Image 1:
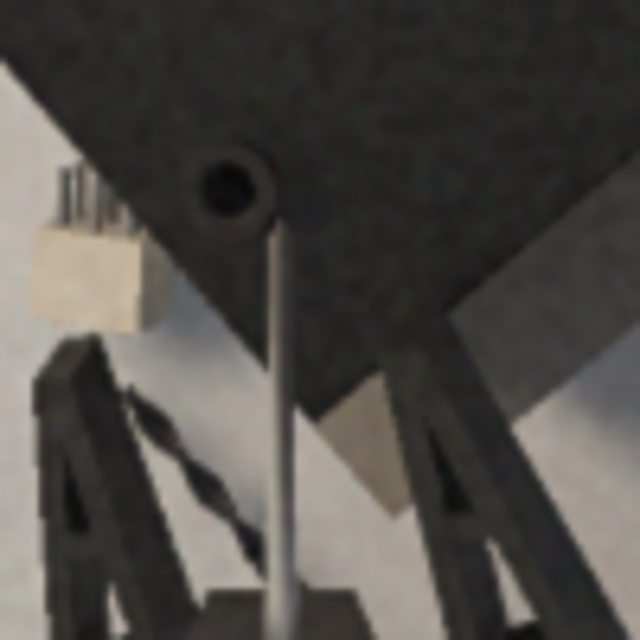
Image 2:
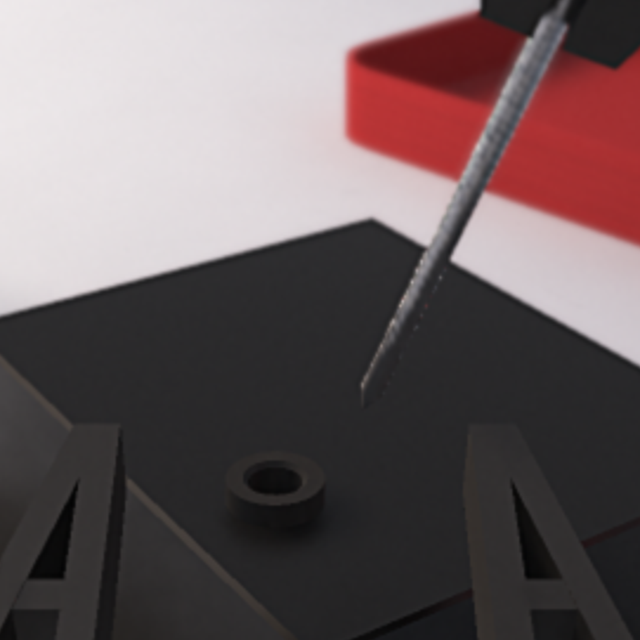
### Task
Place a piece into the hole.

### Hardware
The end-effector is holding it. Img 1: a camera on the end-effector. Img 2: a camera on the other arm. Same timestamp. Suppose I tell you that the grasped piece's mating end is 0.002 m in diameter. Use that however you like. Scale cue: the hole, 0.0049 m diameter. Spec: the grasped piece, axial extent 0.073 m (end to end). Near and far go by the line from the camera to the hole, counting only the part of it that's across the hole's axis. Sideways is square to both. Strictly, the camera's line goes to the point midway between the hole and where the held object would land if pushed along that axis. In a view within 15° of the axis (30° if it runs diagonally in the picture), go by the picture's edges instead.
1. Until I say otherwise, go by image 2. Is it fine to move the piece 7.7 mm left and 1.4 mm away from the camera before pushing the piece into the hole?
No. Tilt the piece's rear end 14° left and 27° away from the camera, pivoting on its leading end. Then make that move, and guide it straight in.
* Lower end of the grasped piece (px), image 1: (281, 218)
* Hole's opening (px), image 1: (227, 192)
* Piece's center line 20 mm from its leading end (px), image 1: (281, 374)
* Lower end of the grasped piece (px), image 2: (363, 407)
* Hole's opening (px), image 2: (275, 477)
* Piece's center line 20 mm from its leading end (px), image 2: (431, 269)
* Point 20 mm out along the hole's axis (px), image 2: (274, 275)
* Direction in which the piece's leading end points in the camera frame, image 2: [-0.23, 0.60, 0.76]
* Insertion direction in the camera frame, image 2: [0.00, 0.91, 0.42]
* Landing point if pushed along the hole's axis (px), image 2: (361, 487)
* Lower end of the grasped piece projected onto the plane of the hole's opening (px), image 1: (312, 200)

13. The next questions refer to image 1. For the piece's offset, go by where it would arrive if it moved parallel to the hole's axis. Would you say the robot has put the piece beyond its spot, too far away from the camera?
No
